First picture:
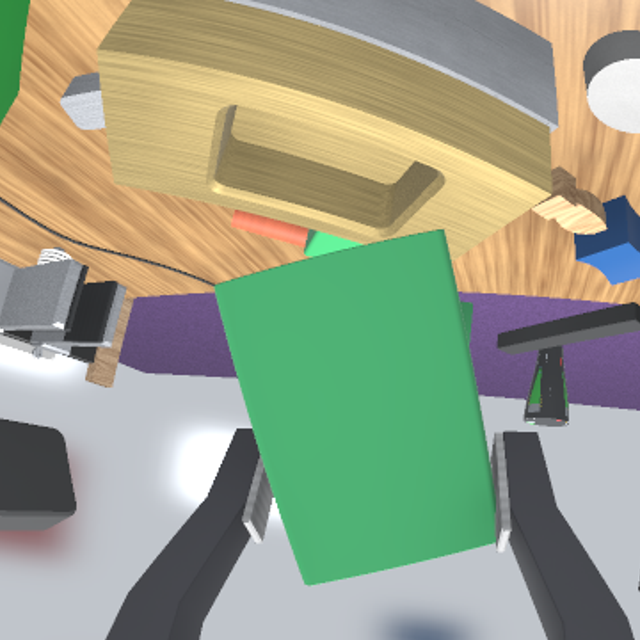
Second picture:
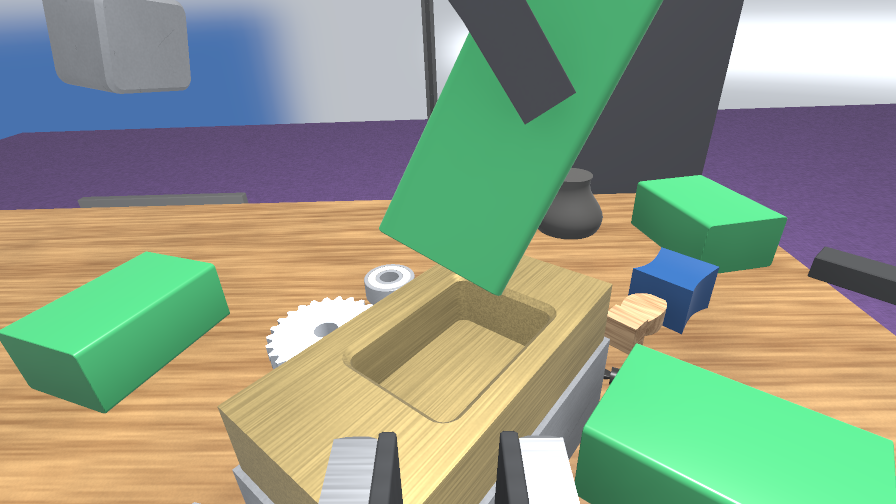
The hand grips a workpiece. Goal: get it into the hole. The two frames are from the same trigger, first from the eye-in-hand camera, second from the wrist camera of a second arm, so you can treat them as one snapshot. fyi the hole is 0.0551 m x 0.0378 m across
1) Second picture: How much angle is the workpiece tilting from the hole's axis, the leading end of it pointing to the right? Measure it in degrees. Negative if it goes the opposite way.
-28
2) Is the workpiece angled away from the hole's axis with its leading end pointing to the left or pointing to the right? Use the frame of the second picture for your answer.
Left
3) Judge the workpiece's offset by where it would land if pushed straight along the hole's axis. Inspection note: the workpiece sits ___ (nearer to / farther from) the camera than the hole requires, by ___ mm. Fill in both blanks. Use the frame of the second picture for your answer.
Farther from, 8.0 mm
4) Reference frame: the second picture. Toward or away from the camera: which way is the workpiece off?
Away from the camera
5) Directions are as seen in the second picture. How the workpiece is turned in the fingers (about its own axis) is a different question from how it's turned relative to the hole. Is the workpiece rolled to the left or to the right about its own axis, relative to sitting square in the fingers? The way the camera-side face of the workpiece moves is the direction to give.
Left
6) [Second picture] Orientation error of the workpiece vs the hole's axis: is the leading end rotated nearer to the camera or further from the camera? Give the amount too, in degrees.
15° nearer
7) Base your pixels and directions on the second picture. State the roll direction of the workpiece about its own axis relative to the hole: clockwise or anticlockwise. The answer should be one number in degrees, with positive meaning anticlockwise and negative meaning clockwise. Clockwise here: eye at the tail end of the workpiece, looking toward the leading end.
21
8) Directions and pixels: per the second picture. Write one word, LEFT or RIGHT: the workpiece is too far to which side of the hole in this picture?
RIGHT
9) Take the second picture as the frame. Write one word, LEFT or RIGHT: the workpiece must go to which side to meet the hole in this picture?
LEFT
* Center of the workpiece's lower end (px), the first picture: (330, 259)
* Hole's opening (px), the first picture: (317, 179)
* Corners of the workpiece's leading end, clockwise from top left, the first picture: (210, 285), (446, 227), (424, 244), (245, 287)
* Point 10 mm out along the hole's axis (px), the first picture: (309, 209)
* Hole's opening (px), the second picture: (454, 332)
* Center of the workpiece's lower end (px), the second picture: (458, 248)
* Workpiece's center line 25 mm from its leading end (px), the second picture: (498, 170)
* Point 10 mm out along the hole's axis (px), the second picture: (454, 305)
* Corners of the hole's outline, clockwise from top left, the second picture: (343, 356), (460, 273), (554, 310), (446, 422)
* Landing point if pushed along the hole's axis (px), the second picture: (460, 315)
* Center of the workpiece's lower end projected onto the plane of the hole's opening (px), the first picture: (347, 180)
